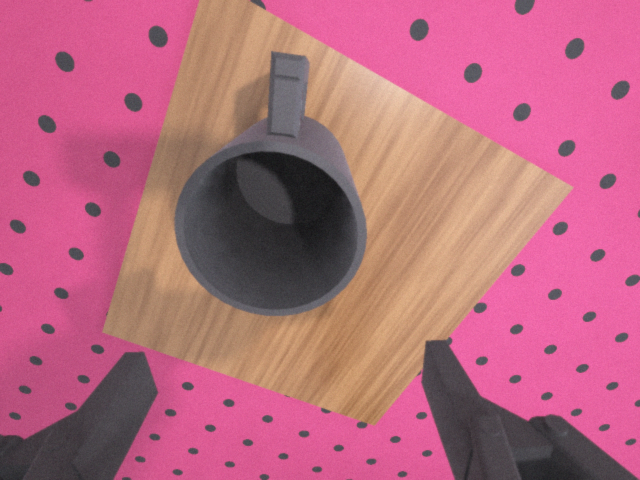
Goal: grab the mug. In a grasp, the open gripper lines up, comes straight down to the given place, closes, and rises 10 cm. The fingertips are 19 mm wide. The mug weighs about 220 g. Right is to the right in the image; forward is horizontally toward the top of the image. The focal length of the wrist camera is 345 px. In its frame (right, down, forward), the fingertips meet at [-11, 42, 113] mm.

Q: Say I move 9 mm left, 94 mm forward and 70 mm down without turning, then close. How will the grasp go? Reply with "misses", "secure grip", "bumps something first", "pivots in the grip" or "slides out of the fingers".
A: secure grip

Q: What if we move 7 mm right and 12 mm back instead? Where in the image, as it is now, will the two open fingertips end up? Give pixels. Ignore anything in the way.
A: [180, 398] and [440, 388]
